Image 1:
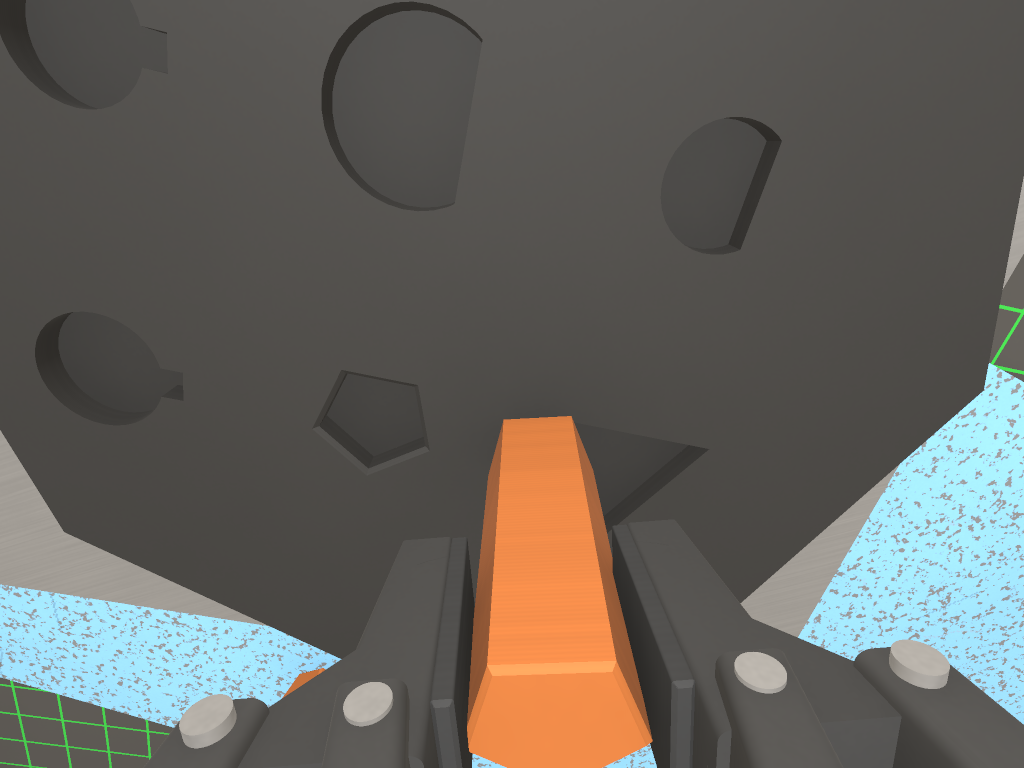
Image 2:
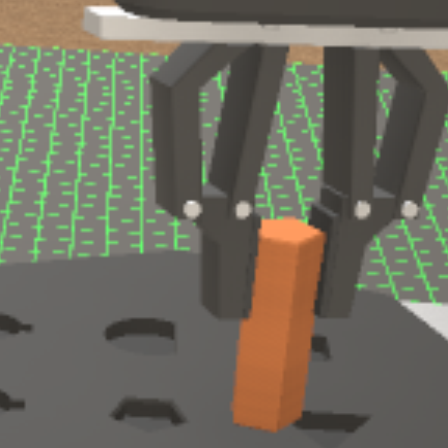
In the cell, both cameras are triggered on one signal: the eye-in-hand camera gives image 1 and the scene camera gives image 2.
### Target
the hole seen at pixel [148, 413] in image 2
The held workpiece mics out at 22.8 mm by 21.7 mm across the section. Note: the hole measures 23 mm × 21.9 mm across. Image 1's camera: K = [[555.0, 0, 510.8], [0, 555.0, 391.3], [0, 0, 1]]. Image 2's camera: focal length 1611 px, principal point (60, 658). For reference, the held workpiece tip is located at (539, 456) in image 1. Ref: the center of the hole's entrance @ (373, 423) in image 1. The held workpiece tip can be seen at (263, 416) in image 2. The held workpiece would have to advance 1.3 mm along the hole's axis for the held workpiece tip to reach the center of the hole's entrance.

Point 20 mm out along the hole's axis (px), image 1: (348, 474)
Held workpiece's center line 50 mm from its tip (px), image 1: (550, 648)
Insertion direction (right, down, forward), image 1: [0.00, -0.41, 0.91]
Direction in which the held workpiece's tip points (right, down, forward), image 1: [0.02, -0.40, 0.91]
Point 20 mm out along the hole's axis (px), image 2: (154, 355)
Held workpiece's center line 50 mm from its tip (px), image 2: (280, 265)
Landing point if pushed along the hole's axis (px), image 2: (262, 420)
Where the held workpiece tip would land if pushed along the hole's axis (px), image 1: (539, 453)
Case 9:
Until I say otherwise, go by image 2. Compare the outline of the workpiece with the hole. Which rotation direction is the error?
Counterclockwise
